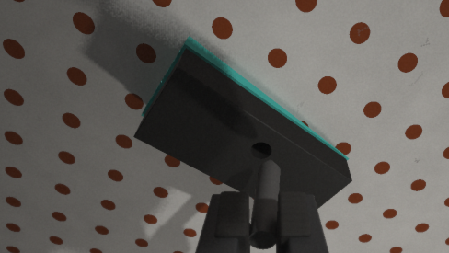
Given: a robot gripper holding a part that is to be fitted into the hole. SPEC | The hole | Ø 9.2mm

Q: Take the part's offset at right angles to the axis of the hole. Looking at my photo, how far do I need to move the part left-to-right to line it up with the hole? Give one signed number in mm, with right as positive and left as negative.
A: -4 mm
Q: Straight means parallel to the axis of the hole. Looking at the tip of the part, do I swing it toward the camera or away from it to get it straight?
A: Toward
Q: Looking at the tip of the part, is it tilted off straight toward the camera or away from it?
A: Away
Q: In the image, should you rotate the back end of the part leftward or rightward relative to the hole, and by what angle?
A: Rightward, 4°
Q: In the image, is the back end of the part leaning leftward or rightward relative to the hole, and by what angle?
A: Leftward, 4°
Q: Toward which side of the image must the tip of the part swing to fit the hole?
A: Left
